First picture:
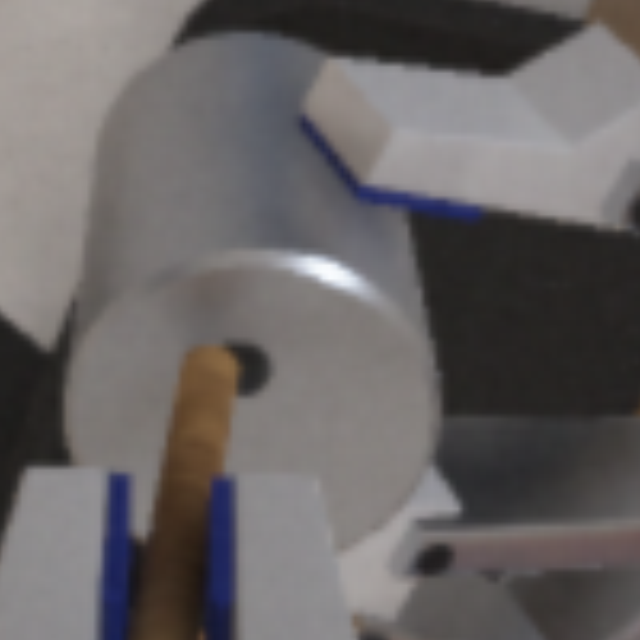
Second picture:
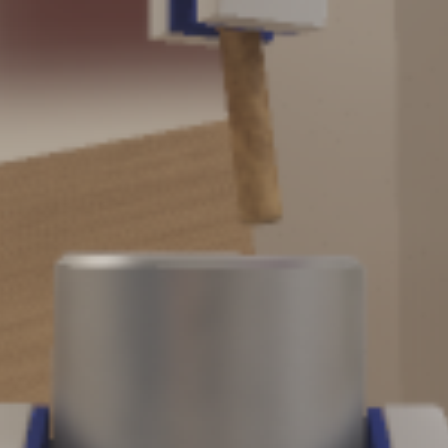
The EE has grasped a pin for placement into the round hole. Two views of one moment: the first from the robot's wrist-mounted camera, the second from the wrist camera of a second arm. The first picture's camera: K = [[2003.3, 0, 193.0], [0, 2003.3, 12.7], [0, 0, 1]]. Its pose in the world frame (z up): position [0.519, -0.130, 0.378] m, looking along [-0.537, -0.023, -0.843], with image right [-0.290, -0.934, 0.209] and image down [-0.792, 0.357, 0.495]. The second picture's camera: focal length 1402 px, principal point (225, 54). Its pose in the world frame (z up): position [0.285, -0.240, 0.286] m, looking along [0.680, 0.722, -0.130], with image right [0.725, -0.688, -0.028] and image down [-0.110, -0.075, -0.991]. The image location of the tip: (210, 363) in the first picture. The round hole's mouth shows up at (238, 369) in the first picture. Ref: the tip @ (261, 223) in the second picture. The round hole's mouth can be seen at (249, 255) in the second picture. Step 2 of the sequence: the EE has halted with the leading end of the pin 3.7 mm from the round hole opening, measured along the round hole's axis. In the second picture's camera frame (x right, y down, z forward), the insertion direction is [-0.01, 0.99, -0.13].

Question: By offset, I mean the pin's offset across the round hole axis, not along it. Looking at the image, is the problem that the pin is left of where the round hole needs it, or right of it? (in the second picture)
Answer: It's right of it.
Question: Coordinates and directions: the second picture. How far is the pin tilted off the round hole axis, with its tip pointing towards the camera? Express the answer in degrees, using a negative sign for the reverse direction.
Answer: +3.3
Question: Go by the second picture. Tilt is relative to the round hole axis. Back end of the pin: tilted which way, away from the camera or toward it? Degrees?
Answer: Away from the camera, 3.3°
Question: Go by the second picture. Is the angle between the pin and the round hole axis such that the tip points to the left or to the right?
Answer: Right
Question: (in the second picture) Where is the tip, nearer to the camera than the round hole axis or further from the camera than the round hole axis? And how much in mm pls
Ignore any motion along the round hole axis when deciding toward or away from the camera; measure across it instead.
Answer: 3.5 mm further
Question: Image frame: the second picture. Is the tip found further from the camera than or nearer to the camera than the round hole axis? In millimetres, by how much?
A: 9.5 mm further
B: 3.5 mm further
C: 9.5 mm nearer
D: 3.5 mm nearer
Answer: B
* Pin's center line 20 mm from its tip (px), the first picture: (184, 515)
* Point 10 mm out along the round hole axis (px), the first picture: (240, 432)
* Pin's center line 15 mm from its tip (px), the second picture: (247, 99)
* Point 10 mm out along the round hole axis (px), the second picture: (250, 168)
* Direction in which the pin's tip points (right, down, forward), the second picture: [0.11, 0.98, -0.19]
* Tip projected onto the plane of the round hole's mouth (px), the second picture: (261, 255)
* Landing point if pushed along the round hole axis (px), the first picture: (210, 342)
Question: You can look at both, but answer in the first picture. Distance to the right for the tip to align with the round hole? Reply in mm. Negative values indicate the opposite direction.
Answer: +2.5
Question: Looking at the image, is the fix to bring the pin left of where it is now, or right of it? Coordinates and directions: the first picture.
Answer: The fix is to bring it right.
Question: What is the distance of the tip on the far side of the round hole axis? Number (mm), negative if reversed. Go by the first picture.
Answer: -2.9
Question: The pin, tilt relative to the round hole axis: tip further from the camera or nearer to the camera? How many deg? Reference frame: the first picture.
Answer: 4.6° nearer
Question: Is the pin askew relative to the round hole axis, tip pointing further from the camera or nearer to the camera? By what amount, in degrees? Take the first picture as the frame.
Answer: 4.6° nearer
